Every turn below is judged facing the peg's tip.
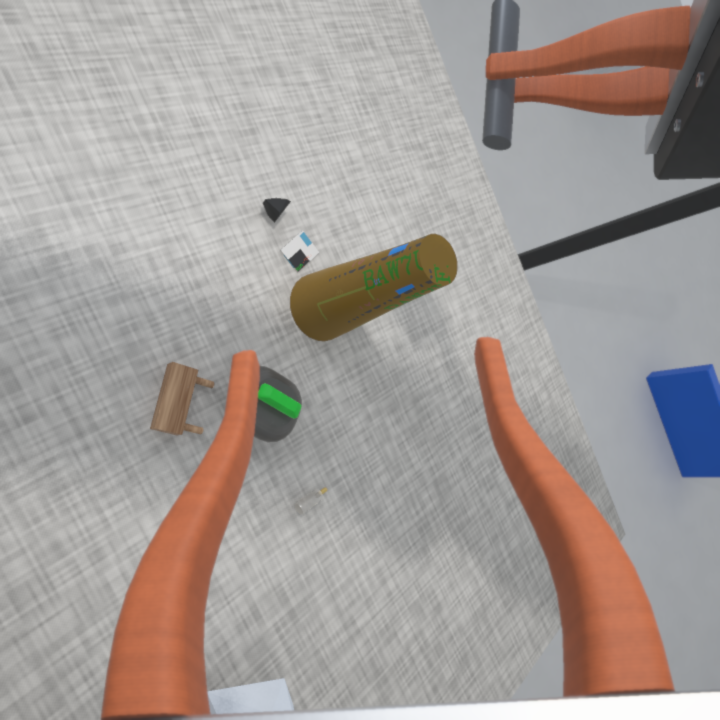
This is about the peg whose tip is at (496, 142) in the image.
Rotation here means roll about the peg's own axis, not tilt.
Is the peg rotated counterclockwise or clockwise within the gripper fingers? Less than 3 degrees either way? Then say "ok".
Counterclockwise
